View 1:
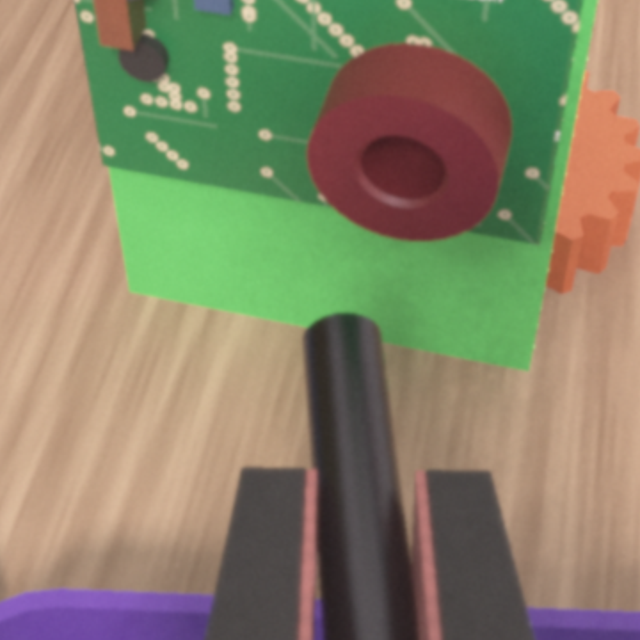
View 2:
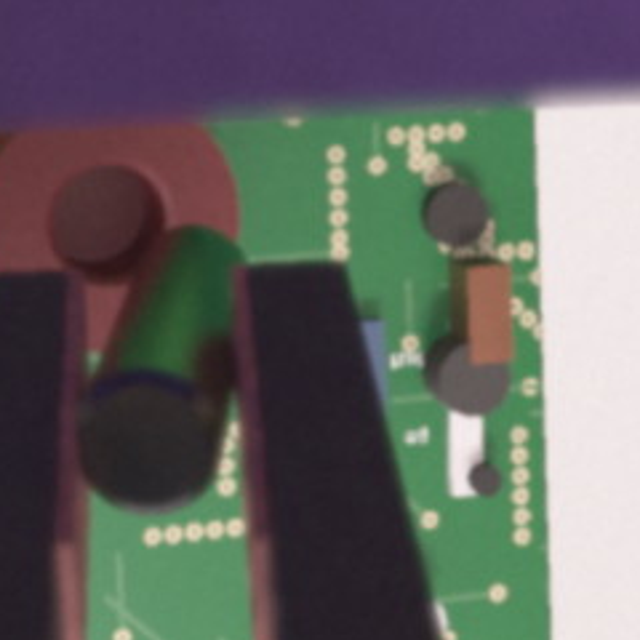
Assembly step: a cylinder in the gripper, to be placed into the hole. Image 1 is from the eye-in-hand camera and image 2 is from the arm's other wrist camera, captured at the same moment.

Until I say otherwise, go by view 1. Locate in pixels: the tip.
[341, 333]
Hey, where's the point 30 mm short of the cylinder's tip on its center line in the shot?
[364, 561]
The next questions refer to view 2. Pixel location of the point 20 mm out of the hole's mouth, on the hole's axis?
[161, 261]
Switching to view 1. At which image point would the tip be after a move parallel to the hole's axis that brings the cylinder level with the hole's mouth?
[394, 171]
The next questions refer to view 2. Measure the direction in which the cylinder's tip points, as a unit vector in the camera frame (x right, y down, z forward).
[0.13, -0.10, 0.99]
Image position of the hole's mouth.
[111, 222]
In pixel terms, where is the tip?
[194, 277]
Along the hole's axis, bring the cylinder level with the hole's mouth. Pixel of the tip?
[120, 221]
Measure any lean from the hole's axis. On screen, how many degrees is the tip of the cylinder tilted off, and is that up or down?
2°, up
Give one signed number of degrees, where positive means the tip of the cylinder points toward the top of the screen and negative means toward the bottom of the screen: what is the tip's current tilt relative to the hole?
2
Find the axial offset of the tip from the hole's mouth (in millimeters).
27.8 mm
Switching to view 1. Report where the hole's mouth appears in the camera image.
[401, 172]
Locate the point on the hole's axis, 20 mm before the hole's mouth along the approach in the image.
[364, 285]
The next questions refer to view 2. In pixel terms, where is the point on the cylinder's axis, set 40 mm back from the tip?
[150, 432]
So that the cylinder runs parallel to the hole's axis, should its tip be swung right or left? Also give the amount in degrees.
Left, 18°
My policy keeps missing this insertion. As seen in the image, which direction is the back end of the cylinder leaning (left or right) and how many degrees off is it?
Left, 18 degrees
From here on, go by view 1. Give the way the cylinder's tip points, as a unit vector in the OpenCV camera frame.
[-0.05, -0.73, 0.68]
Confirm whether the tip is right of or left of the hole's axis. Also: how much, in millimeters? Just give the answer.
Left, 0.9 mm
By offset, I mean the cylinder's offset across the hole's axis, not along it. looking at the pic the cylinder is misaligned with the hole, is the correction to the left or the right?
to the right
